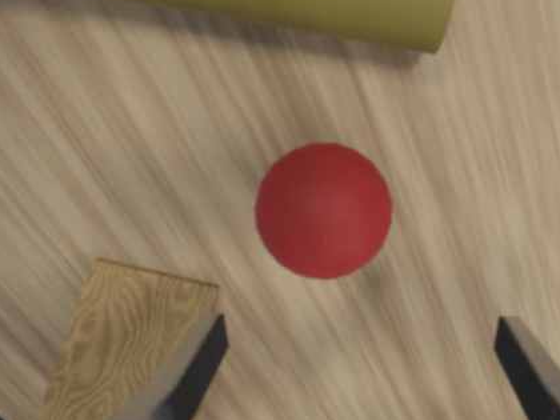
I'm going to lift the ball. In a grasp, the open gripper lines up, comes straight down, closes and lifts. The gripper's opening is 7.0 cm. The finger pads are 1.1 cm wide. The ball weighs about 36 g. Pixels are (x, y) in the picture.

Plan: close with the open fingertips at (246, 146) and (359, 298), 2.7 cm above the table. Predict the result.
It's held firmly, and lifts cleanly.
